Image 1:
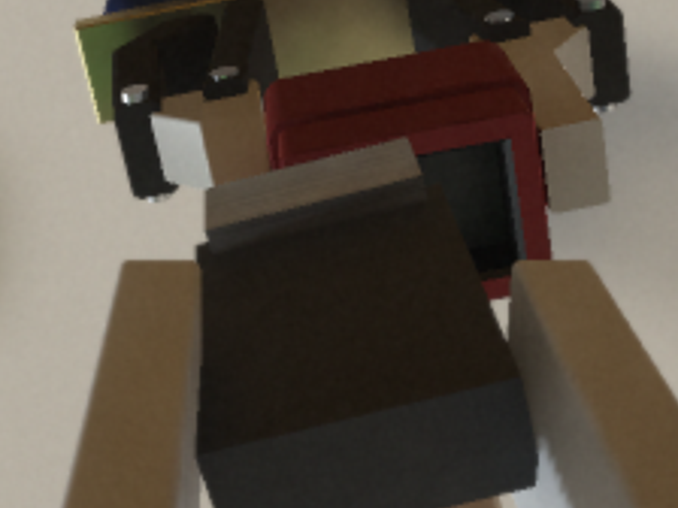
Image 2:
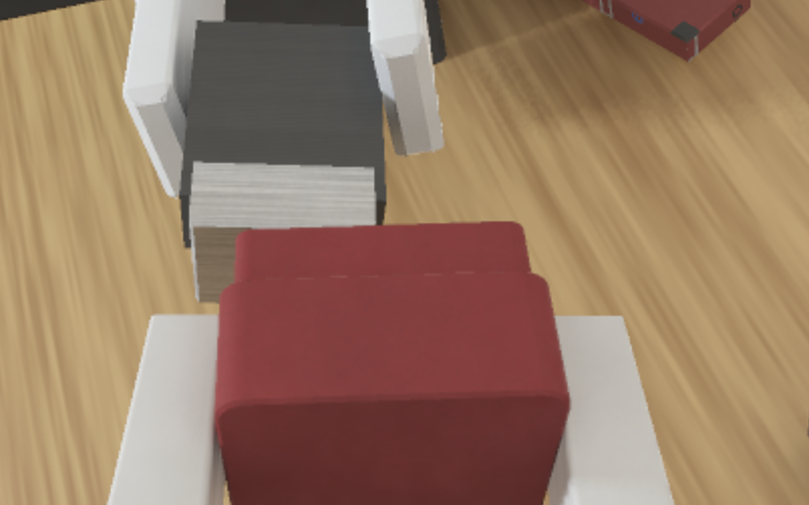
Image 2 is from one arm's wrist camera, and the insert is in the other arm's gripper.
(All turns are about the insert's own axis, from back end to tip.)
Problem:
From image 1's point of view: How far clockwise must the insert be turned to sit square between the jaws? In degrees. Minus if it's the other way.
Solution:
15
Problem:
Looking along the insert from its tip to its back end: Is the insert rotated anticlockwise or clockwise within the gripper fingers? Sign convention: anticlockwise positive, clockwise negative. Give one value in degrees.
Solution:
-15
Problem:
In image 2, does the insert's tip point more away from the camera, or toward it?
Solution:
toward
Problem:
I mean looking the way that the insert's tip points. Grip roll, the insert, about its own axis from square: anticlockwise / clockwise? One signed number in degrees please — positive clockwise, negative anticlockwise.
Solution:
-15
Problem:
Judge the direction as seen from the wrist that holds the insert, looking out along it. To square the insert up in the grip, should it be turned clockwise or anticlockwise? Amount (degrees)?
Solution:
15° clockwise
